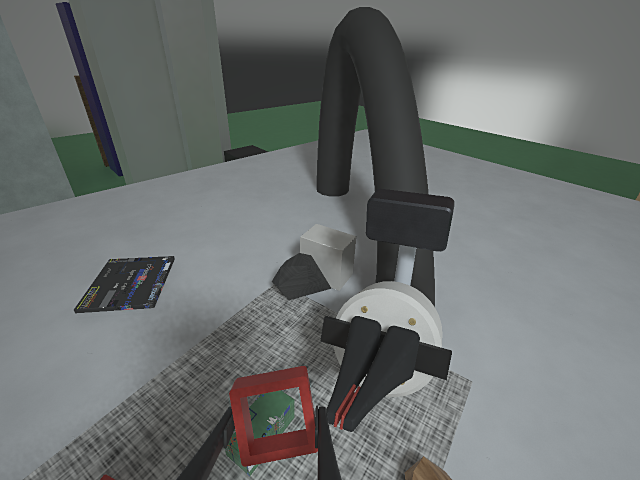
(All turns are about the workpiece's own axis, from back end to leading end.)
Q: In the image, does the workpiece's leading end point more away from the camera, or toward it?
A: away
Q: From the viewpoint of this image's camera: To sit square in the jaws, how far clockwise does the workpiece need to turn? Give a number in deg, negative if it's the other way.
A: 10
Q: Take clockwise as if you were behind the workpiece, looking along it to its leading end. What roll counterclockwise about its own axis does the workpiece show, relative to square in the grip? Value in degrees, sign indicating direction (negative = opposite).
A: 10
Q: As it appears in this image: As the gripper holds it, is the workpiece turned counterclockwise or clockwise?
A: counterclockwise
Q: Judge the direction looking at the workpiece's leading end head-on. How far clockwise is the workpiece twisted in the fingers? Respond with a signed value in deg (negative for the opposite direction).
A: 10
